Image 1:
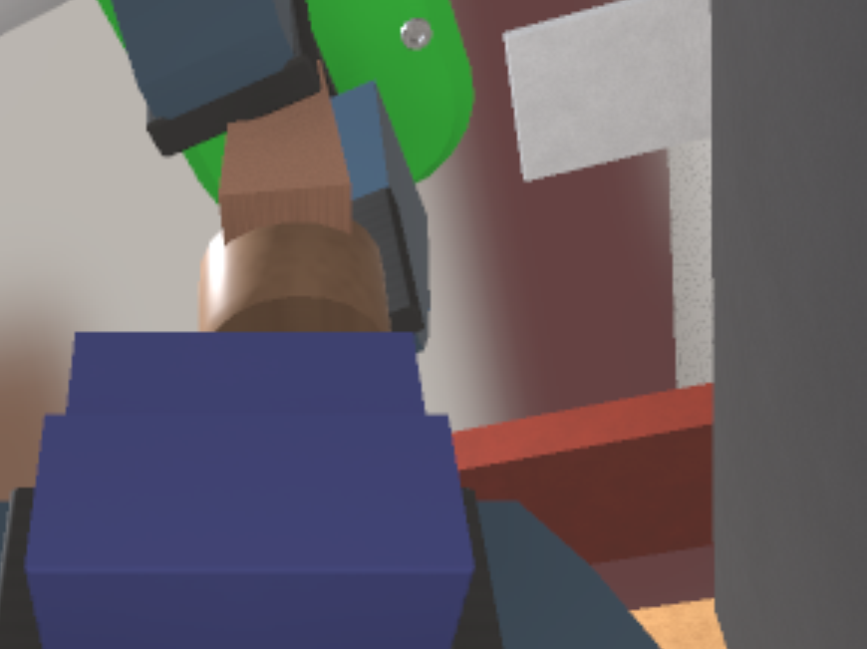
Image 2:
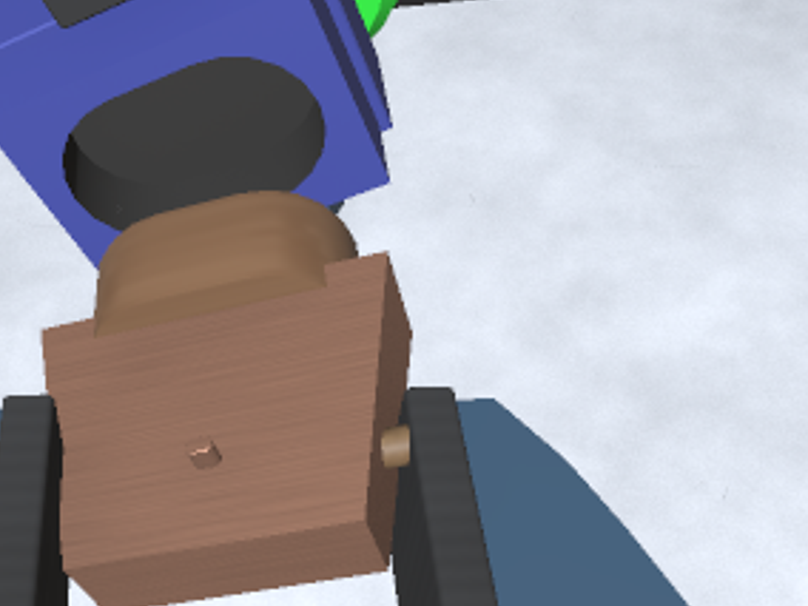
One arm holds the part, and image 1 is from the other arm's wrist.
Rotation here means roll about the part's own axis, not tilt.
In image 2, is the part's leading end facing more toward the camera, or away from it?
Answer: Away

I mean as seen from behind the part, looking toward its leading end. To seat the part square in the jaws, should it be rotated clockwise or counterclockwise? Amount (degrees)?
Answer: Clockwise, 18.8°
